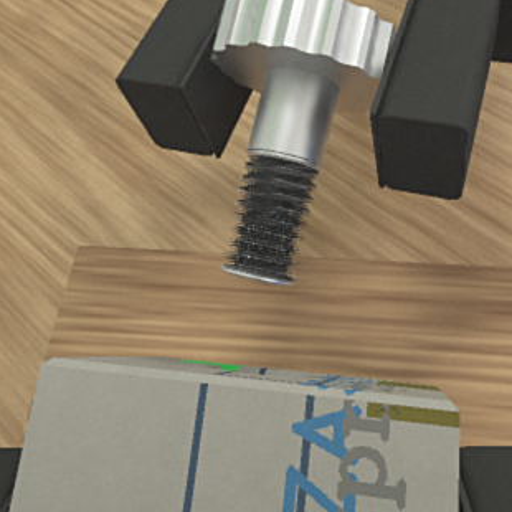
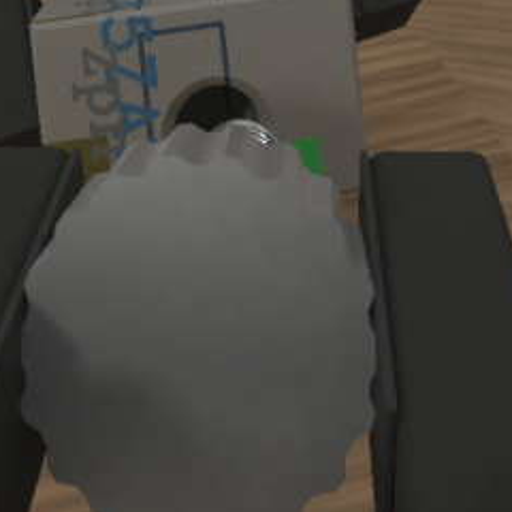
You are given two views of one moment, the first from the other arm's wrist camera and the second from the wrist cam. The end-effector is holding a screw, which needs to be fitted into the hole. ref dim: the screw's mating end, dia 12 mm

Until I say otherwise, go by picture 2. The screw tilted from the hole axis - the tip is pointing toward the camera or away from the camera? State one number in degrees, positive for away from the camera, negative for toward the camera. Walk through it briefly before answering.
Tip at (240, 164)
30 mm back along its center line: (211, 288)
If it were straight, that would be at (265, 325)
The difference has a component of 42.7 px toward the camera
At about 11.17 px/mm, that's 42.7 / 11.17 = 3.8 mm
Its rear end leans asin(3.8 / 30) = 7° that way, so its tip points away from the camera
Final answer: +7
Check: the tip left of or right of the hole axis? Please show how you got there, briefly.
Tip at (240, 164), hole at (218, 133)
Gap along the axis ≈ 12.8 mm
Pushed straight in, it lands at (234, 123)
Its miss has a component of 17.5 px right
Scale that way ≈ 6.87 px/mm
Offset = 17.5 / 6.87 = 2.5 mm
Final answer: right
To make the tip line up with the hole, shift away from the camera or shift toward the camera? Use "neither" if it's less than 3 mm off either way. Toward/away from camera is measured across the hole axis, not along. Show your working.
Picture 2: tip at (240, 164), hole at (218, 133)
Picture 1: tip at (257, 278), hole at (265, 371)
Let g be the gap along the axis, d the offset away from picture 2's camera, and s the offset to the right in picture 2
s ≈ 2.6 mm
In picture 2 it looks 4.1 mm out along the axis: 0.4 g + 0.92 d - 0.02 s = 4.1
In picture 1 it looks 12.8 mm out along the axis: 1.0 g + 0.05 d + 0.01 s = 12.8
Solving: g = 12.8 mm, d = -1.1 mm
Final answer: neither
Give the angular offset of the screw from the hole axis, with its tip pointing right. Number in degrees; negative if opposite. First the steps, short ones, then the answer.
Tip at (240, 164)
30 mm back along its center line: (211, 288)
If it were straight, that would be at (265, 325)
The difference has a component of 49.4 px left
At about 11.37 px/mm, that's 49.4 / 11.37 = 4.3 mm
Its rear end leans asin(4.3 / 30) = 8° that way, so its tip points right
Final answer: +8
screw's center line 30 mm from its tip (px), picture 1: (301, 85)
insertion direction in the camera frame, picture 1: [-0.09, 0.96, -0.27]
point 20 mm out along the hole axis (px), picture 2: (225, 205)
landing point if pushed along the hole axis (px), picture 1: (246, 369)
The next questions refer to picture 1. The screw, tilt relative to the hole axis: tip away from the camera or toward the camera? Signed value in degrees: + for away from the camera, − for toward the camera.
+9
